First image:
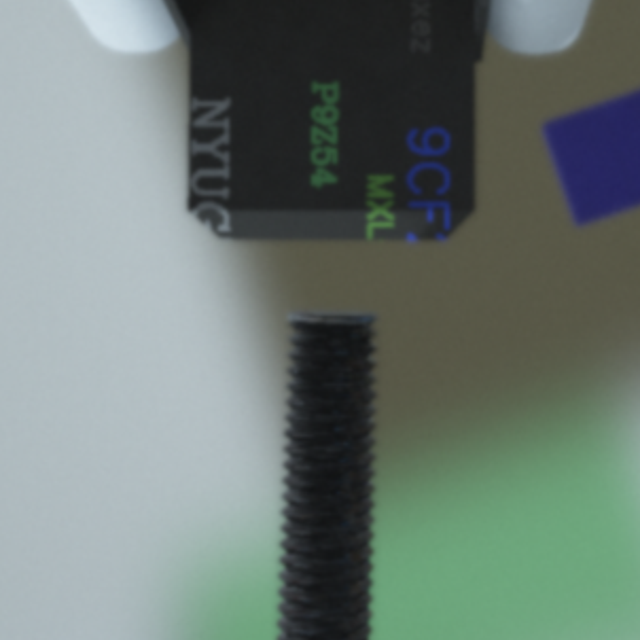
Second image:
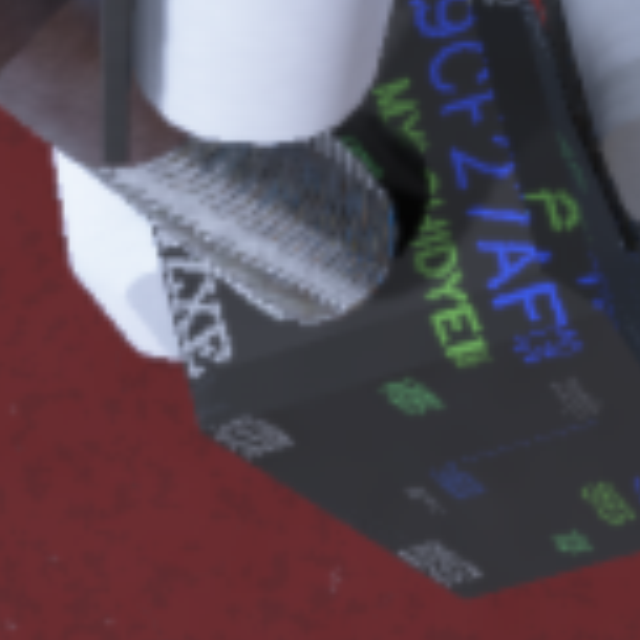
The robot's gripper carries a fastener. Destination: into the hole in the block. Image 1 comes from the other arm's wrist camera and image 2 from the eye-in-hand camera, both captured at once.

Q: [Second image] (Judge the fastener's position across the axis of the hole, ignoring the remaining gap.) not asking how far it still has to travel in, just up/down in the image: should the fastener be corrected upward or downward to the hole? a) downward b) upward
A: b
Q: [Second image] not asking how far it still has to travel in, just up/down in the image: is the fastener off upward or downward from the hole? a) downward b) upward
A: a
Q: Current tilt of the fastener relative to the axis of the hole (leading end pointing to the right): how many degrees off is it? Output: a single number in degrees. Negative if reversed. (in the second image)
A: +1
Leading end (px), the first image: (333, 312)
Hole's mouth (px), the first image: (340, 240)
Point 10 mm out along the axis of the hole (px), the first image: (340, 365)
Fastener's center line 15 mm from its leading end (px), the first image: (328, 495)
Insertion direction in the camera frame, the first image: [0.00, -1.00, 0.06]
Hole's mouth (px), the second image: (344, 195)
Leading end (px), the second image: (316, 242)
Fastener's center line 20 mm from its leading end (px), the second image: (183, 122)
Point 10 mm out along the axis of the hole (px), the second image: (292, 138)
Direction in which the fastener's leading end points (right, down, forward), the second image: [0.32, 0.15, 0.93]
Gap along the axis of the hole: 6.0 mm
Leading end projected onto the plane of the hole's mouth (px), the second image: (346, 273)
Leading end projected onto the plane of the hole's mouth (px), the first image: (333, 240)
